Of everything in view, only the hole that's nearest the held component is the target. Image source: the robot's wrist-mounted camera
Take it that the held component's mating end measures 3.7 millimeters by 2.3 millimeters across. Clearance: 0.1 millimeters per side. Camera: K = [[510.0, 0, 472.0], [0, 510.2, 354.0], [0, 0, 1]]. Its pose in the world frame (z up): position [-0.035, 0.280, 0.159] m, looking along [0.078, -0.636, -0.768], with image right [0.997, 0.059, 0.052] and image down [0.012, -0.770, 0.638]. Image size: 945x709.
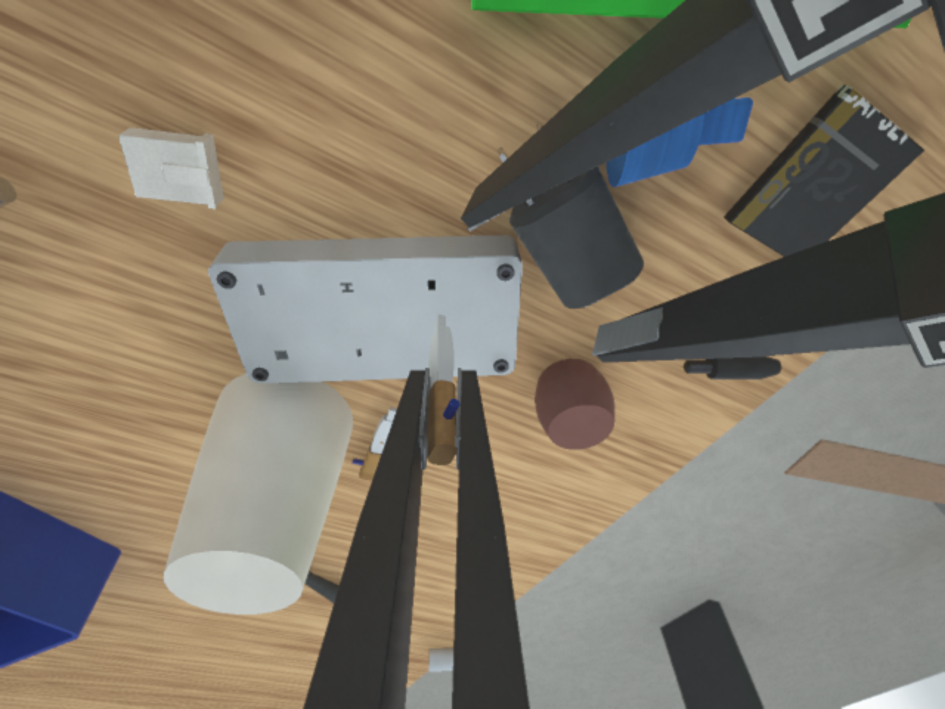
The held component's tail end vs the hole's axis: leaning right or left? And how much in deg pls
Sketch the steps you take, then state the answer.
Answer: Tip at (440, 319)
30 mm back along its center line: (441, 396)
If it were straight, that would be at (440, 388)
The difference has a component of 1.2 px right
At about 3.94 px/mm, that's 1.2 / 3.94 = 0.3 mm
Its tail end leans asin(0.3 / 30) = 1° that way, so its tip points left
Answer: Right, 1°
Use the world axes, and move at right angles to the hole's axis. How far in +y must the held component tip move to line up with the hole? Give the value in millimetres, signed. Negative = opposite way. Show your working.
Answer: Move right ≈ -2.7 mm, along [1.00, 0.01, 0.00]
Move away from the camera ≈ 1.1 mm, along [0.01, -1.00, 0.00]
y: -2.7 × 0.01 + 1.1 × -1.0 = -1.1 mm
Answer: -1.1
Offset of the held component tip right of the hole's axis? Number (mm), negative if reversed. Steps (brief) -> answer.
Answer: Tip at (440, 319), hole at (431, 285)
Gap along the axis ≈ 20.4 mm
Pushed straight in, it lands at (439, 282)
Its miss has a component of 8.3 px right
Scale that way ≈ 3.05 px/mm
Offset = 8.3 / 3.05 = 2.7 mm
Answer: 2.7
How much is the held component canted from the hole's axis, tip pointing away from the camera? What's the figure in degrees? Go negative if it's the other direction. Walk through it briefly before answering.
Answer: Tip at (440, 319)
30 mm back along its center line: (441, 396)
If it were straight, that would be at (440, 388)
The difference has a component of 8.0 px away from the camera
At about 2.84 px/mm, that's 8.0 / 2.84 = 2.8 mm
Its tail end leans asin(2.8 / 30) = 5° that way, so its tip points towards the camera
Answer: -5
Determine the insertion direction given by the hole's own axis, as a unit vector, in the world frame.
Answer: [0.00, 0.00, -1.00]
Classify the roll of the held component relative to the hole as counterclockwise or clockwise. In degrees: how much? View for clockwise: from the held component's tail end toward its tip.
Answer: Unclear from this view: somewhere between 50° clockwise and 13° clockwise. A closer look or another angle would help.
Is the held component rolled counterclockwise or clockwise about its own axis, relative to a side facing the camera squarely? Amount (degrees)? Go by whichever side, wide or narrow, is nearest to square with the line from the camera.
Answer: Can't tell exactly from this view: probably between 45° clockwise and 8° clockwise. I'd look again from closer, or from another side.
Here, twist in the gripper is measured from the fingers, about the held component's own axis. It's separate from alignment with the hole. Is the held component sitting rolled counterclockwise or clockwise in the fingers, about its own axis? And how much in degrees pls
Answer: Unclear from this view: probably between 40° clockwise and 3° clockwise. I'd look again from closer, or from another side.
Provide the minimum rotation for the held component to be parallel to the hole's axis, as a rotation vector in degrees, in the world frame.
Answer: [-5, -1, 0]
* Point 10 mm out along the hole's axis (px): (431, 302)
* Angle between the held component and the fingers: 5°
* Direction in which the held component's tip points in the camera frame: [-0.06, -0.71, 0.70]
